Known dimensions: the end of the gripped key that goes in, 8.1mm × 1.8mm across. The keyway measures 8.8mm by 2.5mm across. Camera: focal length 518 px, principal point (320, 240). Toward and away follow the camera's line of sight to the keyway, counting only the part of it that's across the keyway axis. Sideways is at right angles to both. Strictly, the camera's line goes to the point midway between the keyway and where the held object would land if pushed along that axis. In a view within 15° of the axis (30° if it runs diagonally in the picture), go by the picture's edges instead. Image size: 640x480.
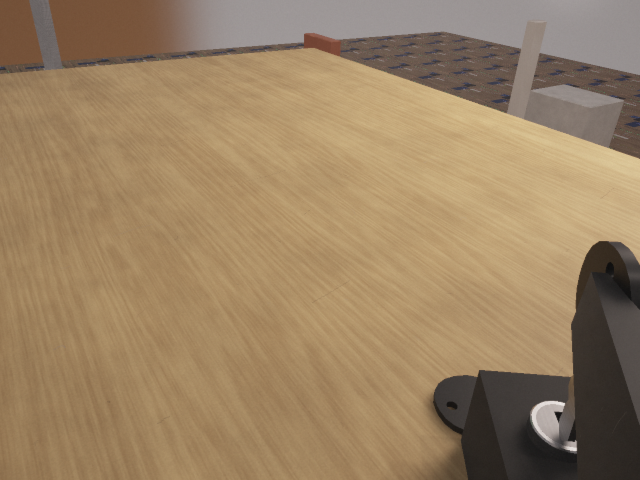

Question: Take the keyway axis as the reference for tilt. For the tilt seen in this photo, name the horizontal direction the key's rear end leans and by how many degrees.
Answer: Left, 3°
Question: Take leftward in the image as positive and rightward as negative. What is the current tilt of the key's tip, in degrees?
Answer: -3°
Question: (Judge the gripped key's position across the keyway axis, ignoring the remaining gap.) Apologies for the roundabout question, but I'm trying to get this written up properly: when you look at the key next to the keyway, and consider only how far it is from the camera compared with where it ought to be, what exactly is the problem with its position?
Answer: It's too close to the camera
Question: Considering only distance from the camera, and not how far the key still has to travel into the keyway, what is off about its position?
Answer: It is too close to the camera
